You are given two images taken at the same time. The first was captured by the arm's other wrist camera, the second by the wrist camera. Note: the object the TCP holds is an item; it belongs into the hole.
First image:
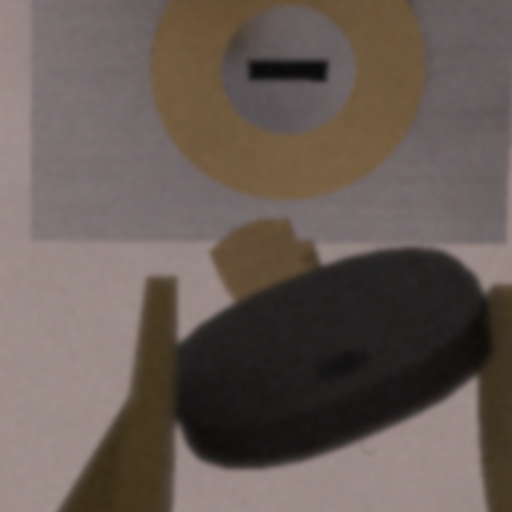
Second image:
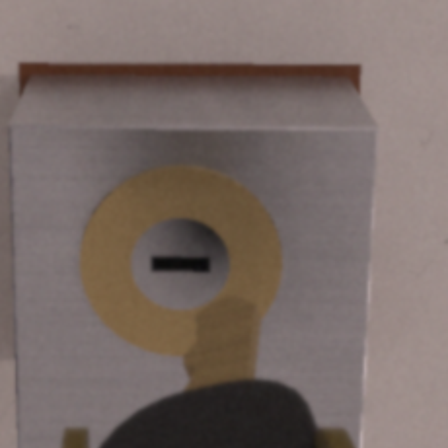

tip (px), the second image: [227, 304]
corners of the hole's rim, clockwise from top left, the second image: [151, 256], [210, 256], [210, 272], [151, 271]
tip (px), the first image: [249, 235]
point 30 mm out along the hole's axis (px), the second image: [183, 361]
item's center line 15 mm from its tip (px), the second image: [215, 379]
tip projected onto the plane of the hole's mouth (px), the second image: [218, 223]
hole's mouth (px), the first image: [288, 70]
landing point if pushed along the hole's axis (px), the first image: [236, 126]
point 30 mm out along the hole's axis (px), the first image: [313, 180]
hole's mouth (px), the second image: [180, 264]
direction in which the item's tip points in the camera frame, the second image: [0.18, -0.39, 0.90]
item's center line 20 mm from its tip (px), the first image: [297, 305]
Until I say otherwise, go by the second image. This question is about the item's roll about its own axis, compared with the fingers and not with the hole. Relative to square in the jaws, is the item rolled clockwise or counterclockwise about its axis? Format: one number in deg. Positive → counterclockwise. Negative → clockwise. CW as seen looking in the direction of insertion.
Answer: 21
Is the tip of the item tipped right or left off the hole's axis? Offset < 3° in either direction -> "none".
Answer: right
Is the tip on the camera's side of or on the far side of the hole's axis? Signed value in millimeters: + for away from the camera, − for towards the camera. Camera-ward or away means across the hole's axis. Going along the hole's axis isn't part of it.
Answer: -5.9
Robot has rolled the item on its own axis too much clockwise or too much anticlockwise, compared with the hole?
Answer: anticlockwise
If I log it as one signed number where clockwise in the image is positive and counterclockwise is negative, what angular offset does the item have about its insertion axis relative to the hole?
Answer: -20°
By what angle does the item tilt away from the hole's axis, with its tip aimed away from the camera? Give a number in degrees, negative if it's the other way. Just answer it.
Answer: -8
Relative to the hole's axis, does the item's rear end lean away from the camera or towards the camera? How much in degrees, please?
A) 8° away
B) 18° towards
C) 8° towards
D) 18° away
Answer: A
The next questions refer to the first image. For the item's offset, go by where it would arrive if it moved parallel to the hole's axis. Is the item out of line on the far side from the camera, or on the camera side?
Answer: On the far side from the camera, 5.2 mm.
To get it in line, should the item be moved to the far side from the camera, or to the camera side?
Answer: To the camera side, 5.2 mm.
